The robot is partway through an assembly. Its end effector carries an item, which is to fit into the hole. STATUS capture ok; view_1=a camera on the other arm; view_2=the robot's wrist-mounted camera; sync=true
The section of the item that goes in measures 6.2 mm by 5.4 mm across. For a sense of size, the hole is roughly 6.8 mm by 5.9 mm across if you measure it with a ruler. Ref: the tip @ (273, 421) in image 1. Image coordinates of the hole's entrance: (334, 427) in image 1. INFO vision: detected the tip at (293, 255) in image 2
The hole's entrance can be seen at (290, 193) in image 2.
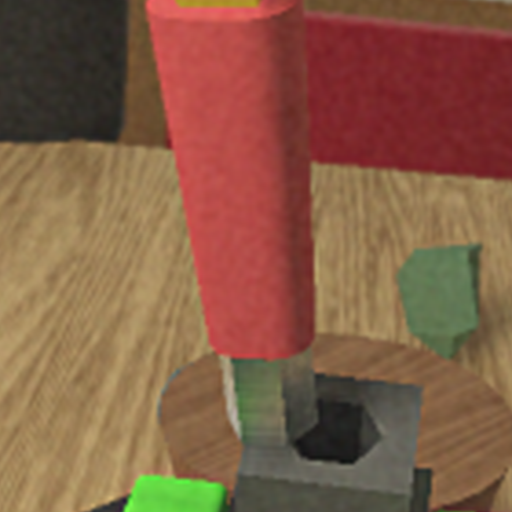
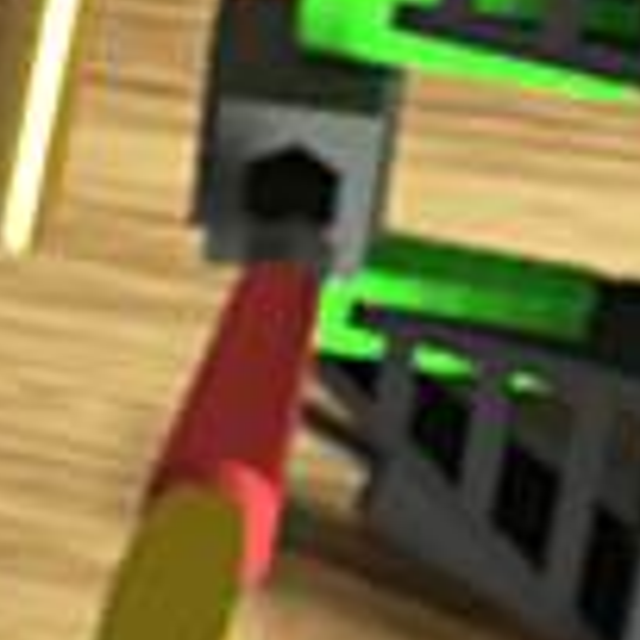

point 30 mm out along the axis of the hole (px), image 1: (363, 43)
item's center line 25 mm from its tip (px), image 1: (235, 85)
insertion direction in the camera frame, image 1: [-0.09, 0.81, 0.58]
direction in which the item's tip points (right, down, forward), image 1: [0.04, 0.87, 0.49]
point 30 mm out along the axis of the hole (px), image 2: (266, 387)
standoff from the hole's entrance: 0.6 mm
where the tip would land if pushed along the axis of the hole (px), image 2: (293, 252)
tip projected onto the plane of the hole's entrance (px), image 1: (273, 428)

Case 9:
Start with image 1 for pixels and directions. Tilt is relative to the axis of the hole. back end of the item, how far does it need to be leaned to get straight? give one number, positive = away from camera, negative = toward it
-6°

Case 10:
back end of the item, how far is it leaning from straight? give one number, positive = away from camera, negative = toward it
+6°

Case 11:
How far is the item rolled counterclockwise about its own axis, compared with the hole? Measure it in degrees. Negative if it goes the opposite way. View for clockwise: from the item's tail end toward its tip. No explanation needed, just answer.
-3

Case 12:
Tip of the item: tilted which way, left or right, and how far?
7° to the right

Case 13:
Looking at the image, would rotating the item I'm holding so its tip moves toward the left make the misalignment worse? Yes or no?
No

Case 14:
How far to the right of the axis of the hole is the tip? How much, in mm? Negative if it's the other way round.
-4.1

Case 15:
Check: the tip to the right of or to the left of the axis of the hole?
left

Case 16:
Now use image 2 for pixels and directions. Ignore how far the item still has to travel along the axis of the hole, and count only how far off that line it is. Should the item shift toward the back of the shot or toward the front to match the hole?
Toward the front

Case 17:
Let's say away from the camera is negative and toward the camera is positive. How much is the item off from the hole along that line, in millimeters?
-4.1 mm
